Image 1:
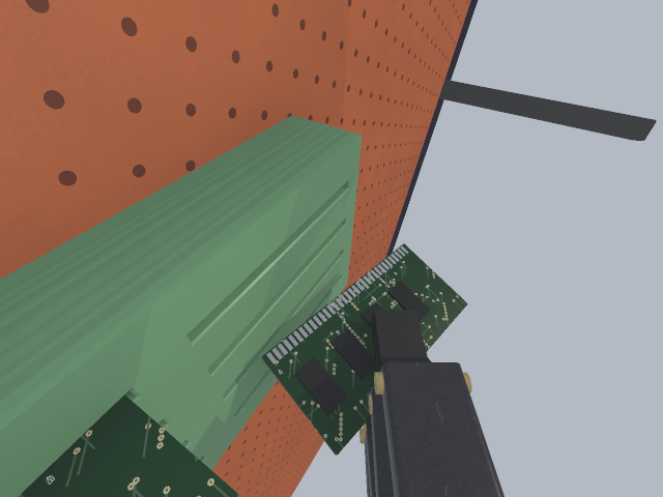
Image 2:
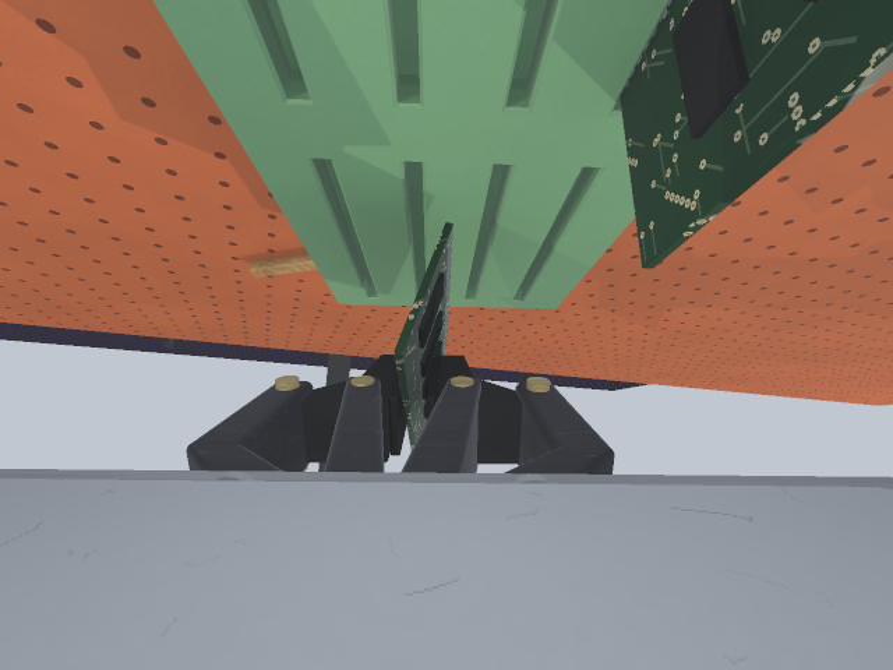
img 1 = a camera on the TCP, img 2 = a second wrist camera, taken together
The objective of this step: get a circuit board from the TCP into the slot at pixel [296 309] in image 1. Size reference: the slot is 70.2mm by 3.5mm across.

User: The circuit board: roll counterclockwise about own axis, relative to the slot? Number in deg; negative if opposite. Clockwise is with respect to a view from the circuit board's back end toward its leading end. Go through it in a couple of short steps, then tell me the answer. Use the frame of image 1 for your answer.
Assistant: Across its leading end, its midline runs from (265, 354) to (401, 245)
Matched to the slot, that would run from (265, 353) to (399, 247)
So it's rolled about 3° counterclockwise
So: +3
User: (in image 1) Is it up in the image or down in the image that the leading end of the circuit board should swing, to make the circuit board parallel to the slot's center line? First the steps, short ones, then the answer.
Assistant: Leading end at (343, 291)
10 mm back along its center line: (363, 313)
If it were straight, that would be at (369, 304)
The difference has a component of 10.5 px down in the image
At about 3.0 px/mm, that's 10.5 / 3.0 = 3.5 mm
Its back end leans asin(3.5 / 10) = 20° that way, so its leading end points up in the image
So: Down
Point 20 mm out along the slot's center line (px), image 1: (345, 336)
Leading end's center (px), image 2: (445, 312)
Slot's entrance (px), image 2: (418, 252)
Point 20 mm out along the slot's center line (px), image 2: (416, 325)
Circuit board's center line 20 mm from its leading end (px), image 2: (424, 375)
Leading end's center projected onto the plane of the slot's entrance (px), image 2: (446, 270)
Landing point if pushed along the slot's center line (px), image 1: (312, 276)
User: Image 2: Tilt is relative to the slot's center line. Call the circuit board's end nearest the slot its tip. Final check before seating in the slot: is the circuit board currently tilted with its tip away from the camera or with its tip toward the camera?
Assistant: It is tilted with its tip 15° away from the camera.
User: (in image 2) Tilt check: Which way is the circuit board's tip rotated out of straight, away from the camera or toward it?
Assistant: The tip is rotated 15° away from the camera.
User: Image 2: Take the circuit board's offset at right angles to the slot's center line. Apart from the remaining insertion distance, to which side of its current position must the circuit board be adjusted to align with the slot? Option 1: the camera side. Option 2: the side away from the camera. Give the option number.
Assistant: 1
